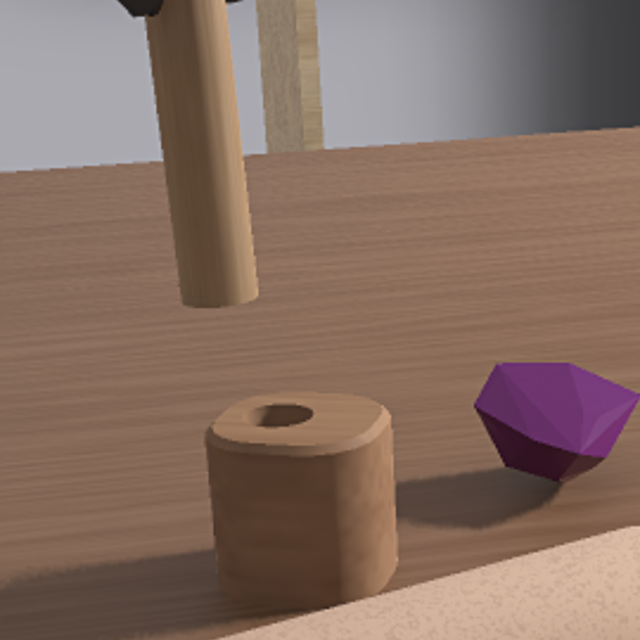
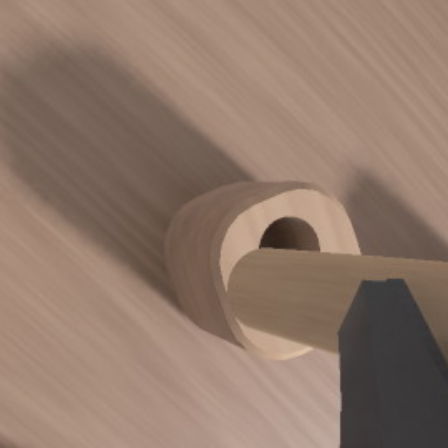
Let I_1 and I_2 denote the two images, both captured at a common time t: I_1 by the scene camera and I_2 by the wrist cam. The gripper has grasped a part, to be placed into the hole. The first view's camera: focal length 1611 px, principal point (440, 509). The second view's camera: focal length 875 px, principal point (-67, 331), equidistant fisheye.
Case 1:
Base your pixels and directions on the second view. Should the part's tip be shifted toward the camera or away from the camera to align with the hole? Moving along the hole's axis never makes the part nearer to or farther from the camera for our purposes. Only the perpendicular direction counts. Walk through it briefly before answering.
The second view: tip at (265, 289), hole at (289, 251)
The first view: tip at (220, 298), hole at (278, 415)
Let g be the gap along the axis, d the offset away from the second view's camera, and s the offset downward in the second view
s ≈ 7.0 mm
In the second view it looks -2.8 mm out along the axis: 0.43 g + 0.9 d - 0.05 s = -2.8
In the first view it looks 19.3 mm out along the axis: 0.95 g + 0.19 d - 0.26 s = 19.3
Solving: g = 25.2 mm, d = -14.8 mm
So: away
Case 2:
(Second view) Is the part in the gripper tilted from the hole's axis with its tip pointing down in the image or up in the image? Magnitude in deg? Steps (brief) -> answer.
Tip at (265, 289)
30 mm back along its center line: (363, 308)
If it were straight, that would be at (365, 318)
The difference has a component of 9.2 px up in the image
At about 8.64 px/mm, that's 9.2 / 8.64 = 1.1 mm
Its rear end leans asin(1.1 / 30) = 2° that way, so its tip points down in the image
So: 2 degrees down
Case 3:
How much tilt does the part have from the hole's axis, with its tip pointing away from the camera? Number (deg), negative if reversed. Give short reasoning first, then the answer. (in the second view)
If it were straight, the part would be seen about 25° from end-on
It's seen about 24° from end-on
Its rear end leans 25 - 24 = 1° toward the camera, so its tip points away from the camera
So: 1
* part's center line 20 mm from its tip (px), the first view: (204, 173)
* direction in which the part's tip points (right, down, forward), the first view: [0.07, 0.93, 0.37]
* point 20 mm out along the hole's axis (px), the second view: (342, 259)
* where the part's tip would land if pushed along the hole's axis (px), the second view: (207, 273)
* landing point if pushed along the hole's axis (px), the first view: (232, 446)
